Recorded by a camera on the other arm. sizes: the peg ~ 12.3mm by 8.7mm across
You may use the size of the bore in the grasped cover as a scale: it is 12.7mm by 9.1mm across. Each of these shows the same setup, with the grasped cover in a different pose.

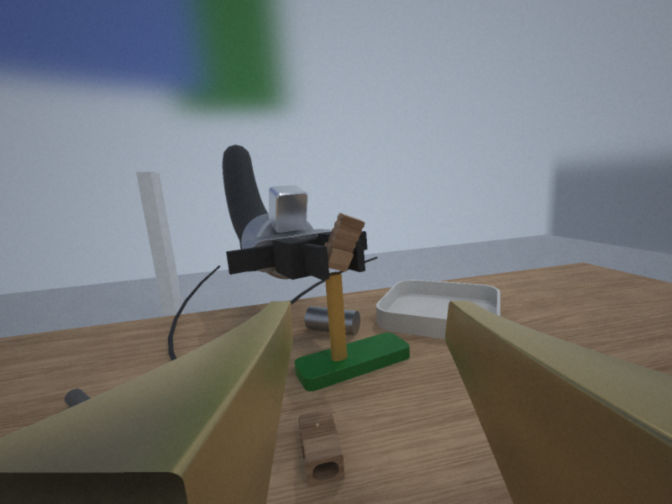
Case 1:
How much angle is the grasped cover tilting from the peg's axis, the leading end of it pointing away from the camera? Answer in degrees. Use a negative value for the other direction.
3
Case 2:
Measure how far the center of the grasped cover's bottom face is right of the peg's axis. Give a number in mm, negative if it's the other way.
-0.1
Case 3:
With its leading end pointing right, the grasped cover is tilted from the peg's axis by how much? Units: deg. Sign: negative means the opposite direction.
-26
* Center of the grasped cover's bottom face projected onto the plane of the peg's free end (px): (333, 273)
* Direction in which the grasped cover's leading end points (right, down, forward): [-0.38, 0.90, 0.22]

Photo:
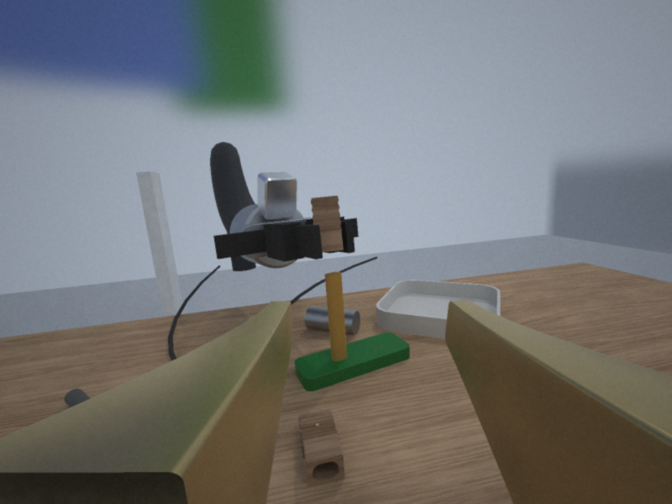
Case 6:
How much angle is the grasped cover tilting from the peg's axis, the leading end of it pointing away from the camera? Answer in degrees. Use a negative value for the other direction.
-5
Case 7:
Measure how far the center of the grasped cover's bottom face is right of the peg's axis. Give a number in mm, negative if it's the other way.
-1.1
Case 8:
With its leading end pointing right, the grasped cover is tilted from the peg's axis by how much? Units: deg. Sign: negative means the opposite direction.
2
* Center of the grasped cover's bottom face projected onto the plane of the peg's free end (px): (331, 274)
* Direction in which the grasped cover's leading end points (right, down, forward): [0.10, 0.99, 0.11]

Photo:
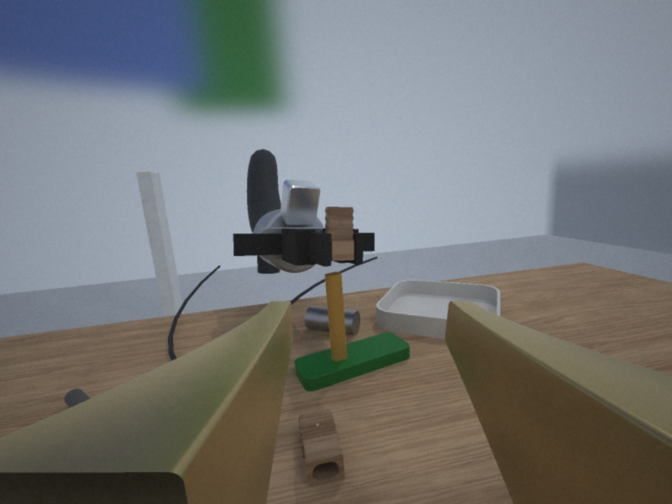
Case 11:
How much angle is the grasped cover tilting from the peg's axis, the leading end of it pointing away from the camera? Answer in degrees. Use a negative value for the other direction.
-6
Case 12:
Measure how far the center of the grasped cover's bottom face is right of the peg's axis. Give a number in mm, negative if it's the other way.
5.0
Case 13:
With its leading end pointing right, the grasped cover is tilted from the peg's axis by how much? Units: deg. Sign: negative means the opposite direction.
-4
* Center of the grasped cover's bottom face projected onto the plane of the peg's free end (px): (340, 272)
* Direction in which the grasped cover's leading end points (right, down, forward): [0.00, 1.00, 0.09]

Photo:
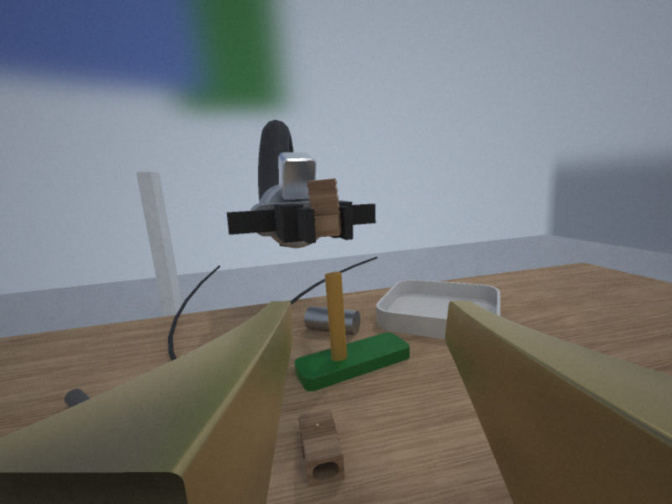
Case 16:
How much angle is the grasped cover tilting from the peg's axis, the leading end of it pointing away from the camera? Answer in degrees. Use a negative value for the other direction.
5
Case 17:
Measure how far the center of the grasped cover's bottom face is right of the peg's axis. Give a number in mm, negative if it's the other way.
-1.4
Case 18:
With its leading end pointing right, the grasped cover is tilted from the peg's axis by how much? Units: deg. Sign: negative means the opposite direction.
2
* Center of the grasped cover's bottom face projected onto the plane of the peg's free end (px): (331, 274)
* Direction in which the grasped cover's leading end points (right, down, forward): [0.11, 0.95, 0.29]

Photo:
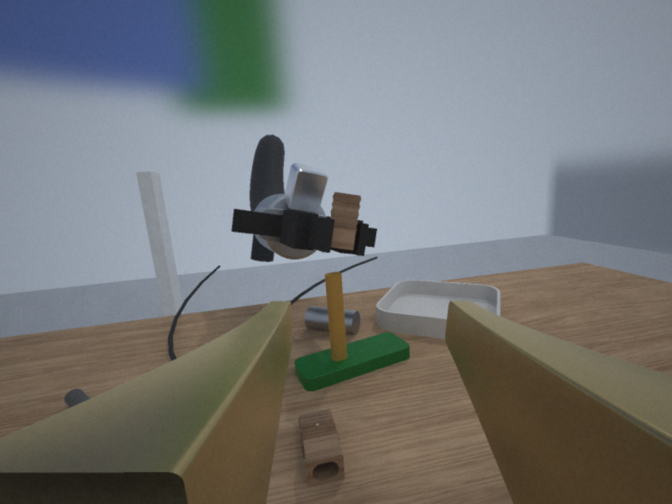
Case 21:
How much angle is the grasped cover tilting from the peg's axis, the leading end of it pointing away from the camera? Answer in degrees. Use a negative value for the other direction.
-6
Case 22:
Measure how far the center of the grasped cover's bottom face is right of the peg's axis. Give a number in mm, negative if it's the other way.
6.0
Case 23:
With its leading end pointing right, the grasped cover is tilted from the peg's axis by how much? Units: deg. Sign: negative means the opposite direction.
-12
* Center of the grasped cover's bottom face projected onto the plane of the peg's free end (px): (341, 274)
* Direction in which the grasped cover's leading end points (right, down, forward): [-0.14, 0.99, 0.09]

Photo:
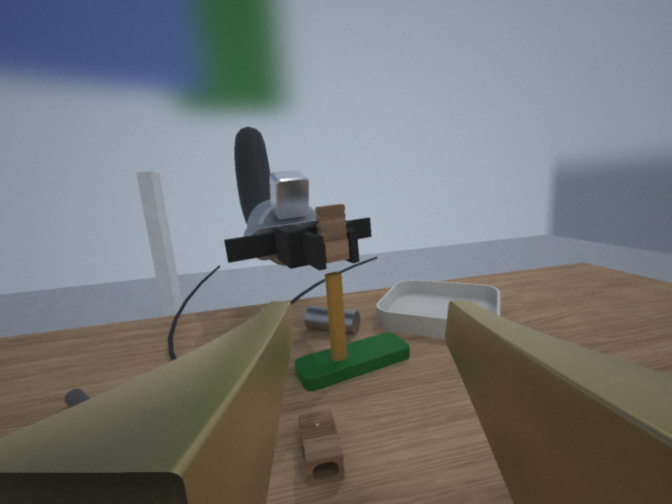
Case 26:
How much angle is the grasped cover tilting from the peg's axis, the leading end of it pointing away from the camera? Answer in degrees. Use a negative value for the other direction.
2
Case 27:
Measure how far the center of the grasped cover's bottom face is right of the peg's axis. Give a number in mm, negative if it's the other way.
1.6
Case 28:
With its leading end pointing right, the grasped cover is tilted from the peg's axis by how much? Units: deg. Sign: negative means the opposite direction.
1
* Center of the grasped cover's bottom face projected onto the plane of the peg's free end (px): (335, 275)
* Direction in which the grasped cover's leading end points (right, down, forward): [0.08, 0.97, 0.24]

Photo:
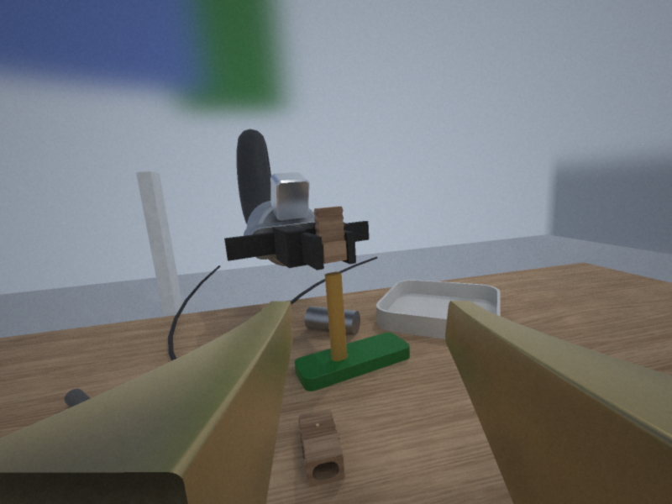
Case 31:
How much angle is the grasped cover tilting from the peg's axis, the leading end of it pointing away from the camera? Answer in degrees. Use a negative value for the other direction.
0
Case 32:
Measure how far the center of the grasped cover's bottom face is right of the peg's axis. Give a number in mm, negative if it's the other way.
0.0
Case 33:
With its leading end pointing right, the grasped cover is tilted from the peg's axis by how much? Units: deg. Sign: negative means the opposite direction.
0
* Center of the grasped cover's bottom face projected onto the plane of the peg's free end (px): (333, 273)
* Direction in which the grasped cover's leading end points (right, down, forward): [0.07, 0.98, 0.20]

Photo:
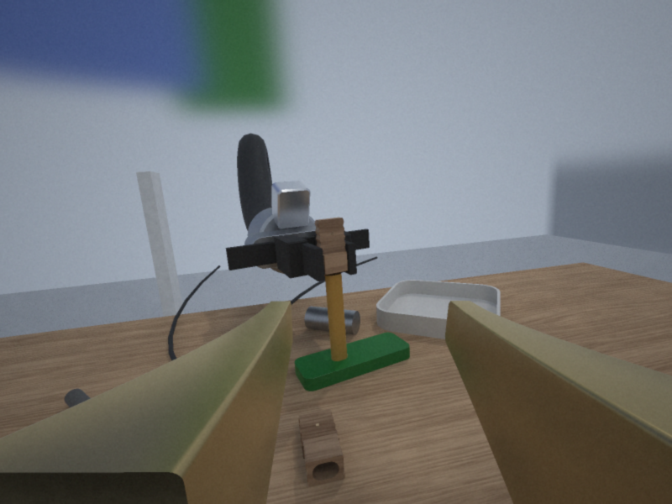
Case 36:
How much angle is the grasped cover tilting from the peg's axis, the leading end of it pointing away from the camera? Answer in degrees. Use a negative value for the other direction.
0
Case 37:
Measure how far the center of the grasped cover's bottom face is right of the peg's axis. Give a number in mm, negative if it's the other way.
0.0
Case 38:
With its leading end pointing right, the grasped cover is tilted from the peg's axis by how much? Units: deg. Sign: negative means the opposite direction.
0
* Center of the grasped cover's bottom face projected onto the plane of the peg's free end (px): (333, 273)
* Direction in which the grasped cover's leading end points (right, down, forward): [0.07, 0.98, 0.20]
